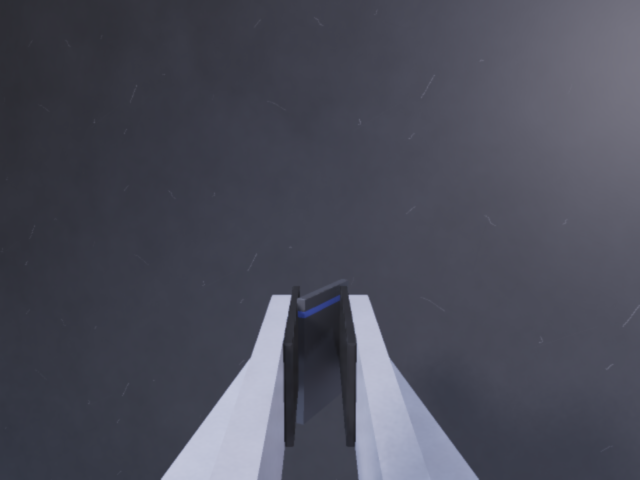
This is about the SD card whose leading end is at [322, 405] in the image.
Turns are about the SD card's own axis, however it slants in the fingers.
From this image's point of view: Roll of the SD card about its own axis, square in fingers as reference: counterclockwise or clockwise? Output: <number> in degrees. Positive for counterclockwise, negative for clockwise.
-28
